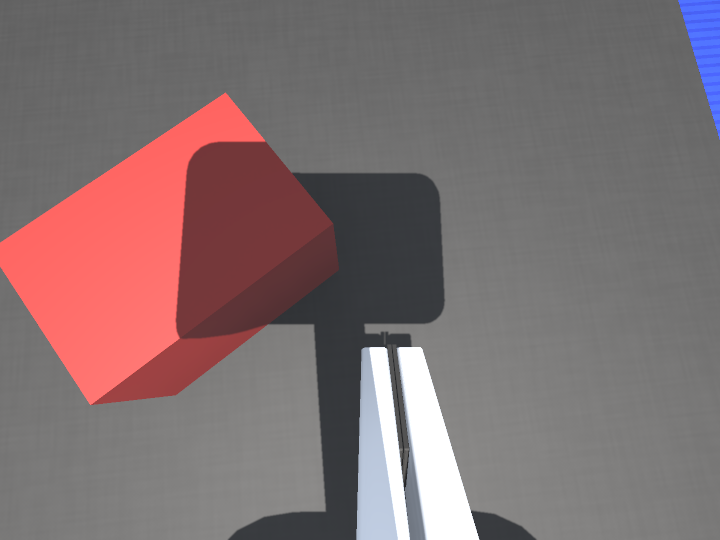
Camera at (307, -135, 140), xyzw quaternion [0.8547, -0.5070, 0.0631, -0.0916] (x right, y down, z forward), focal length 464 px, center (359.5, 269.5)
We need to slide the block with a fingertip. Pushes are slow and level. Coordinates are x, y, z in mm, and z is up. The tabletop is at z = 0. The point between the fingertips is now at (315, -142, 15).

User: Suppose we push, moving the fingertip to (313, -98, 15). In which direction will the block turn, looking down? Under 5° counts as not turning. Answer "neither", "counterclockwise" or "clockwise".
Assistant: neither

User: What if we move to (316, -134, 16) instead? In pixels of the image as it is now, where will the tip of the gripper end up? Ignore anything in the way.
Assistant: (364, 341)
